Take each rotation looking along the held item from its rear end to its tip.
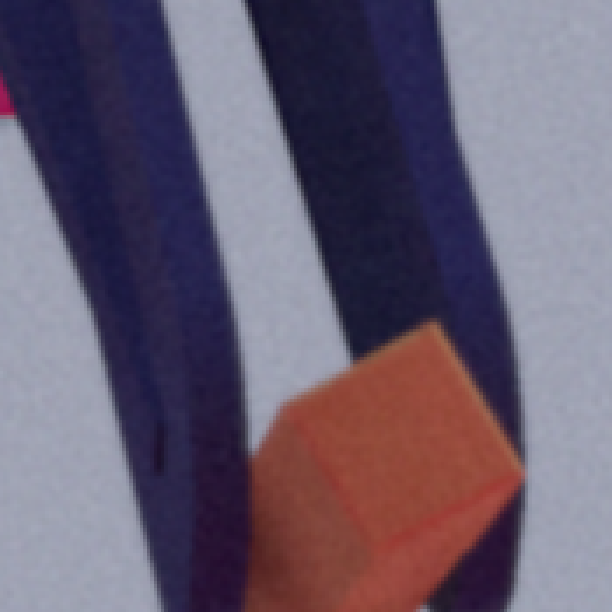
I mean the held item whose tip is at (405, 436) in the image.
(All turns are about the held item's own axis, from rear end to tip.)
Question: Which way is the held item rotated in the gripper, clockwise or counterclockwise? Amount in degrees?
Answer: Clockwise, 25°
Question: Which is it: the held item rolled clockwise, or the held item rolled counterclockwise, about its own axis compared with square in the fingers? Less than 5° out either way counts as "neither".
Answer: Clockwise
